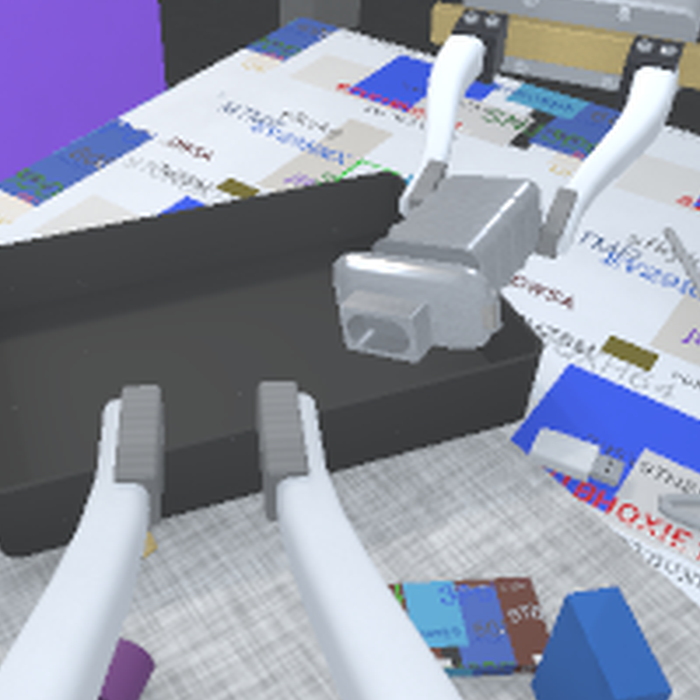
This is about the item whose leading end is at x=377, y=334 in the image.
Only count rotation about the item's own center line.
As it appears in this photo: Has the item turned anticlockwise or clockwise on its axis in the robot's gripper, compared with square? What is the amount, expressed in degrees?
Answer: anticlockwise, 14.0°

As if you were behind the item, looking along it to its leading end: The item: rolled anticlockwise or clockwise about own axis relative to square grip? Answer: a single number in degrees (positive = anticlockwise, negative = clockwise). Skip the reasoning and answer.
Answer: -14.0

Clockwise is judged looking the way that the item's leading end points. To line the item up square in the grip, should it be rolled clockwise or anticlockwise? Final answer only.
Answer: anticlockwise

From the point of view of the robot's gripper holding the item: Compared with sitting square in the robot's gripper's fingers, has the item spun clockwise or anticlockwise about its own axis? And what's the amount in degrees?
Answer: clockwise, 14.0°
